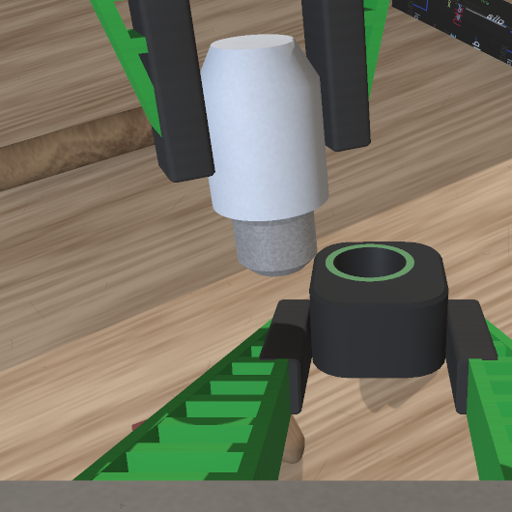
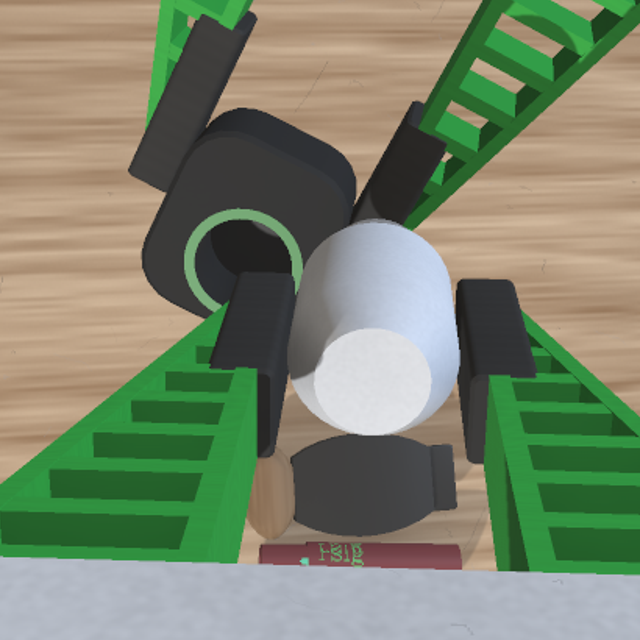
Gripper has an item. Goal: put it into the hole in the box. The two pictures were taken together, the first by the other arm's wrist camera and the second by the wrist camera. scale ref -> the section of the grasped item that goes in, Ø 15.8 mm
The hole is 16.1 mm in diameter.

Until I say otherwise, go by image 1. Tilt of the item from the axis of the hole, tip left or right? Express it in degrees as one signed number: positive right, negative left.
+3
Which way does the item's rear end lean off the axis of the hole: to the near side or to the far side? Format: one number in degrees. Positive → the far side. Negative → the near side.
-1
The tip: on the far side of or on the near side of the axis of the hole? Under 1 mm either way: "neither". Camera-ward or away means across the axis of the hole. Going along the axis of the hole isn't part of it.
near side
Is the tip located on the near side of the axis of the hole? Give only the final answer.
yes
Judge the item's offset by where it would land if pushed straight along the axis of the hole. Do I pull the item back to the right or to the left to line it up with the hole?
right
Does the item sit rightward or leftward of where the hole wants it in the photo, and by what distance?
Leftward, 19 mm
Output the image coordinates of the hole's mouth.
[369, 261]
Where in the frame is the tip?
[278, 264]
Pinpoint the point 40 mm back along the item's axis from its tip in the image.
[254, 60]
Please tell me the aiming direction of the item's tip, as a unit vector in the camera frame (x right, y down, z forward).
[0.05, 0.89, 0.46]
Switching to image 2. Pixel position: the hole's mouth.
[243, 265]
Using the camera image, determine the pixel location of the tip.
[376, 262]
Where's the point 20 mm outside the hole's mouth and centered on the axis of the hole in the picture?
[220, 312]
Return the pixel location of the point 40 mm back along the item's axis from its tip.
[373, 371]
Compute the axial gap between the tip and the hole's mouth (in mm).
5 mm
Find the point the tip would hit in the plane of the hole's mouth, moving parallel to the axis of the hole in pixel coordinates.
[378, 250]
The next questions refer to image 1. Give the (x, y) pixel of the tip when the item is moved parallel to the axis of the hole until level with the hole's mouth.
[280, 288]
